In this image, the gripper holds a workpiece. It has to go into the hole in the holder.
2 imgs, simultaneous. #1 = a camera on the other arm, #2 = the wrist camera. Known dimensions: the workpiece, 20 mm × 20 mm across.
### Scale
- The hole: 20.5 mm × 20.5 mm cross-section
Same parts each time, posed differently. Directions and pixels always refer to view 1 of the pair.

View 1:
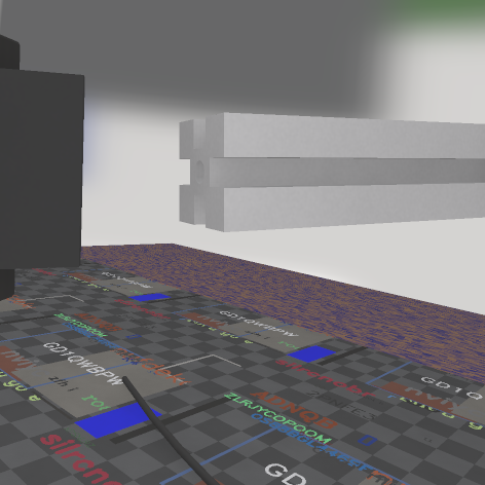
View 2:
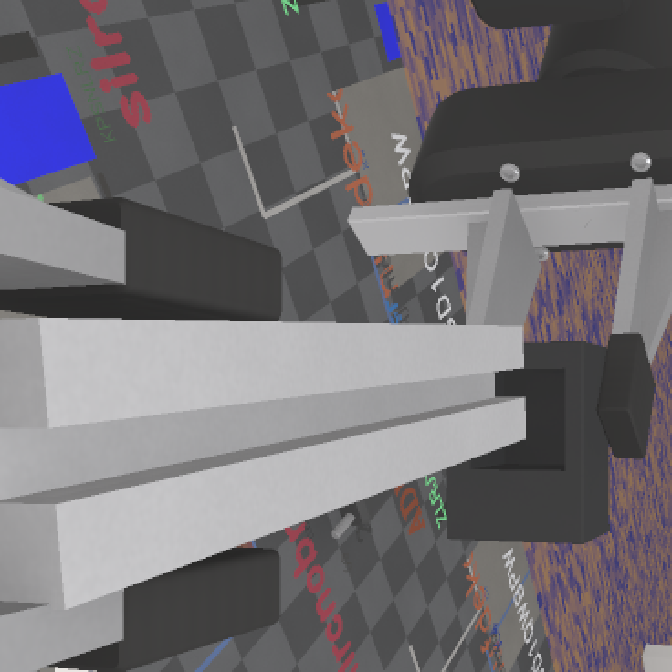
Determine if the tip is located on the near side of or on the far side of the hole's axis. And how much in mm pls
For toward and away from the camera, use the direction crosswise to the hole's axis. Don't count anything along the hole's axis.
7 mm to the near side

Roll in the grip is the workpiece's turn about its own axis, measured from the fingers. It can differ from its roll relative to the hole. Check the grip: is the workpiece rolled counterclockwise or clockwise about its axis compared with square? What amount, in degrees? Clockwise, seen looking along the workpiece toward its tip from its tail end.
0 degrees

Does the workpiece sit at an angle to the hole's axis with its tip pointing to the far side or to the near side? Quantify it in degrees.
5 degrees to the near side

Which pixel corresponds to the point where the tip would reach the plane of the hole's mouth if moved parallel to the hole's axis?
(76, 169)

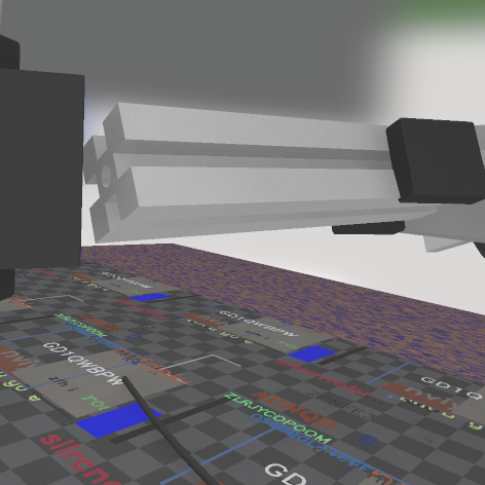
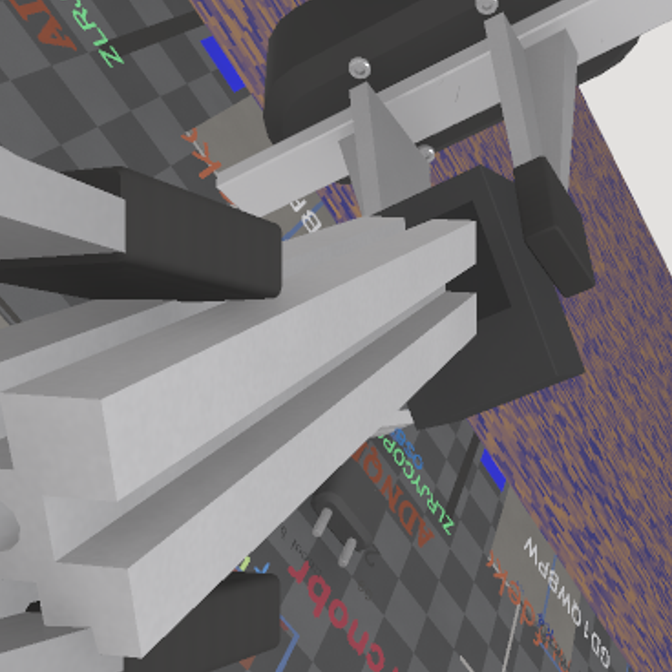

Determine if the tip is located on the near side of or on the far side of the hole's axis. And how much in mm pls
0 mm

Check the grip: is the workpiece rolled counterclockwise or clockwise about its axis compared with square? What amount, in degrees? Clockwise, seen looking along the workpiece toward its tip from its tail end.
4 degrees clockwise

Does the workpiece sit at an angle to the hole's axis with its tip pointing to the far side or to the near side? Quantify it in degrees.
15 degrees to the near side

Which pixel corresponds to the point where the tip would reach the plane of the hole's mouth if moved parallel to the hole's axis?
(72, 175)

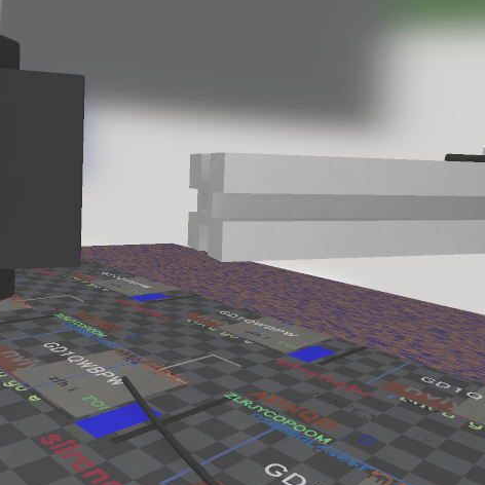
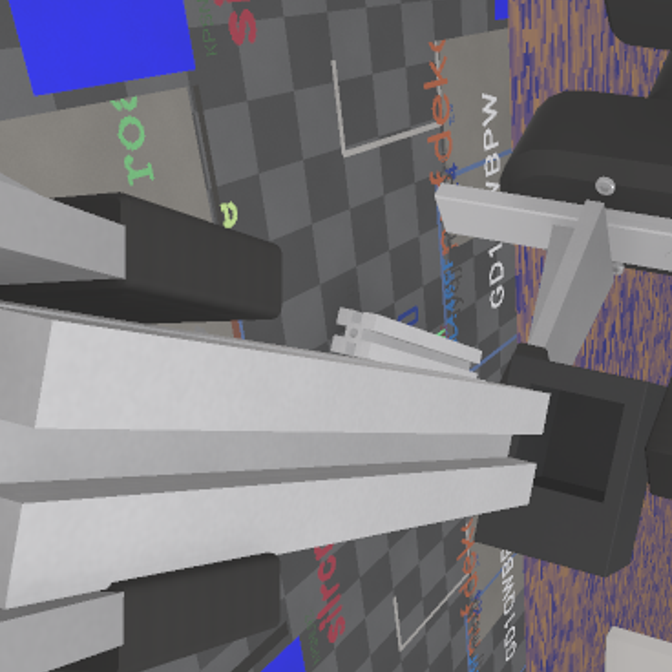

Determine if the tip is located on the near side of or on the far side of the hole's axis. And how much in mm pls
1 mm to the far side

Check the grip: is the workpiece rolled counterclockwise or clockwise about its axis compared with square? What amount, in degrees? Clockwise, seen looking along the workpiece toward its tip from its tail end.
12 degrees clockwise

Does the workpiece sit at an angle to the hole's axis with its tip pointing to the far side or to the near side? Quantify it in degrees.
0 degrees

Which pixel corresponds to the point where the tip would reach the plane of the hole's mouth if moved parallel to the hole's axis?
(71, 202)
